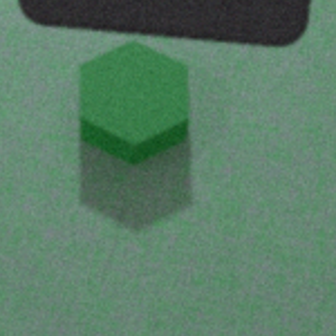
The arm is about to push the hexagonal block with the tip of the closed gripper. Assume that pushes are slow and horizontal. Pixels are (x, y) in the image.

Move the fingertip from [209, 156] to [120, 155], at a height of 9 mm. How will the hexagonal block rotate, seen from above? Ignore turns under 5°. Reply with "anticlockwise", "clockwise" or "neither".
clockwise
